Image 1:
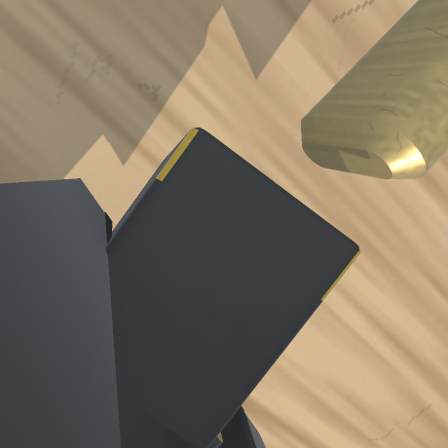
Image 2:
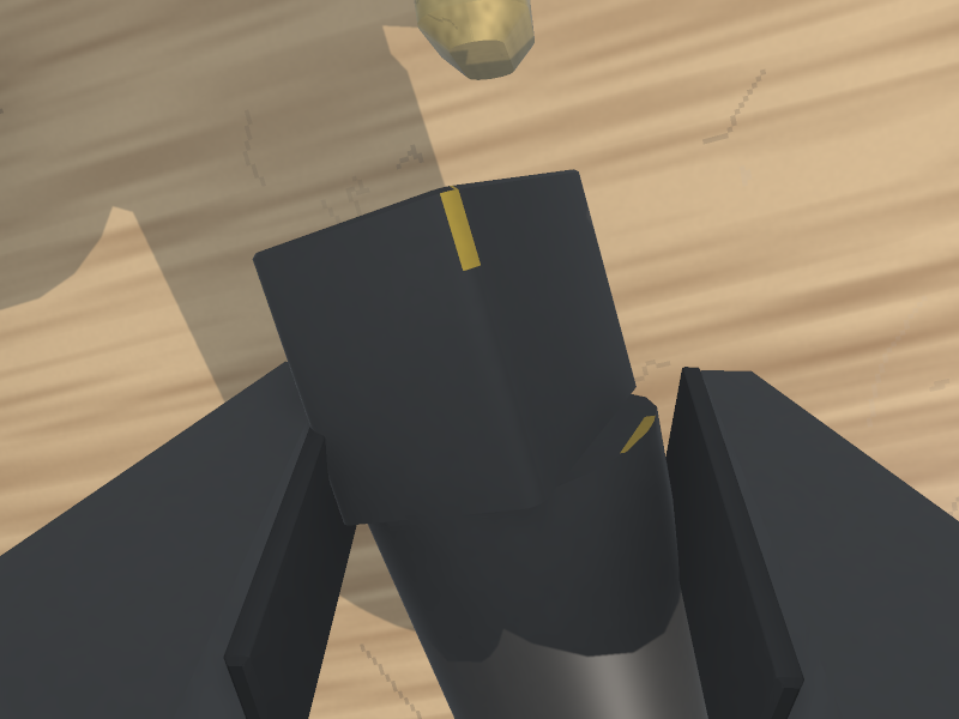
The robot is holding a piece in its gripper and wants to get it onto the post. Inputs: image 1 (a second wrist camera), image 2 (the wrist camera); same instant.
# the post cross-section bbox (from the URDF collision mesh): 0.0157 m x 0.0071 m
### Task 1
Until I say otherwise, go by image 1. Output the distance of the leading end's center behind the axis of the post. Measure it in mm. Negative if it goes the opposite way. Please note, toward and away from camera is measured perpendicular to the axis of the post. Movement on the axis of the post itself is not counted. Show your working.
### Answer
Image 1: leading end at [244, 194], post at [343, 159]
Image 2: leading end at [433, 206], post at [484, 62]
Let g be the gap along the axis, d the offset away from image 1's camera, and s the offset to the right in image 1
s ≈ -4.2 mm
In image 1 it looks 7.5 mm out along the axis: 0.93 g + 0.37 d + 0.01 s = 7.5
In image 2 it looks -4.9 mm across the axis (right is positive): 0.56 d + 0.83 s = -4.9
Solving: g = 9.1 mm, d = -2.5 mm
So: -2.5

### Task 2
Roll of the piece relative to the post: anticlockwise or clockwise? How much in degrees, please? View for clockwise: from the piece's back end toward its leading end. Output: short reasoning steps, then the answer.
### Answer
Across its leading end, its midline runs from [176, 144] to [310, 244]
Matched to the post, that would run from [184, 143] to [298, 240]
So it's rolled about 19° anticlockwise
So: Anticlockwise, 19 degrees

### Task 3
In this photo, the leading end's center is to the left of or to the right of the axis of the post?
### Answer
Left

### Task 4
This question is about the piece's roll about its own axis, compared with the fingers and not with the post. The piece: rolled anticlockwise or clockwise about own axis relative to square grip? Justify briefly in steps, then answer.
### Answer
Across its leading end, its midline runs from [176, 144] to [310, 244]
Square in the fingers, that would run from [186, 144] to [295, 239]
So it's rolled about 23° anticlockwise
So: Anticlockwise

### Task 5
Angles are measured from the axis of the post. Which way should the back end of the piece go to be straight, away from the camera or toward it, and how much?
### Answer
Toward the camera, 4 degrees.

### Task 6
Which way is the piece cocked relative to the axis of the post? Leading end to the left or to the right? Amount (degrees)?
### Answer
Left, 8 degrees
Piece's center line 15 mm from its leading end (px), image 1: [145, 327]
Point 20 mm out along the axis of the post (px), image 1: [191, 313]
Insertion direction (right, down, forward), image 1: [0.70, -0.71, -0.05]
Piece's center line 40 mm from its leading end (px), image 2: [580, 689]
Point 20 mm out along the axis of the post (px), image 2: [520, 344]
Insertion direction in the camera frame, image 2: [-0.13, -0.97, -0.18]
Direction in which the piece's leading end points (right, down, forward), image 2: [-0.29, -0.94, -0.16]
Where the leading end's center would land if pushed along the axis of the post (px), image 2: [414, 73]
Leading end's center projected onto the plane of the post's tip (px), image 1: [317, 120]

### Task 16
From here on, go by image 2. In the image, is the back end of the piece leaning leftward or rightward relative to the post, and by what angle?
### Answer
Rightward, 9°

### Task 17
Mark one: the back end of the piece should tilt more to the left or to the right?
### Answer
left
